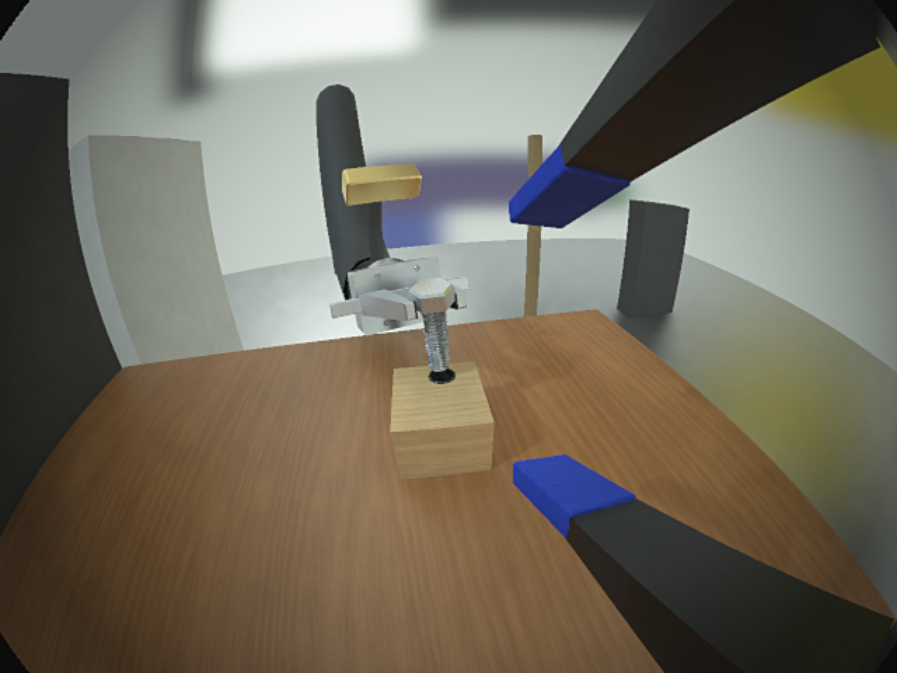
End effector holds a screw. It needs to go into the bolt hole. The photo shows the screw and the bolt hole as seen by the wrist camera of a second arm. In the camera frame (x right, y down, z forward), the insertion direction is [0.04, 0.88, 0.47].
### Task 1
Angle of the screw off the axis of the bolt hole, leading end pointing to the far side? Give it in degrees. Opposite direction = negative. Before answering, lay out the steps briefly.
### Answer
If it were straight, the screw would be seen about 58° from end-on
It's seen about 50° from end-on
Its tail end leans 58 - 50 = 8° to the near side, so its leading end points to the far side
Answer: 8
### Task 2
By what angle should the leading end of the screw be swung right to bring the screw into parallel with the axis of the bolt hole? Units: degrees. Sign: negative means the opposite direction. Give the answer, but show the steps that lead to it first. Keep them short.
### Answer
Leading end at (439, 364)
50 mm back along its center line: (433, 304)
If it were straight, that would be at (435, 300)
The difference has a component of 2.9 px left
At about 1.54 px/mm, that's 2.9 / 1.54 = 1.9 mm
Its tail end leans asin(1.9 / 50) = 2° that way, so its leading end points right
Answer: -2
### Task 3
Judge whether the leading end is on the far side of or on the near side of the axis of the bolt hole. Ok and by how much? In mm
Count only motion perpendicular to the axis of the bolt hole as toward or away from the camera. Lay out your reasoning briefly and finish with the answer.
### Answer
Leading end at (439, 364), bolt hole at (441, 374)
Gap along the axis ≈ 7.9 mm
Pushed straight in, it lands at (440, 373)
Its miss has a component of 1.0 px to the far side
Scale that way ≈ 0.76 px/mm
Offset = 1.0 / 0.76 = 1.3 mm
Answer: far side, 1.3 mm
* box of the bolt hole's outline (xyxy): [430, 368, 453, 381]
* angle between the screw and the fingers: 109 deg
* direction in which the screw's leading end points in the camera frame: [0.07, 0.81, 0.58]
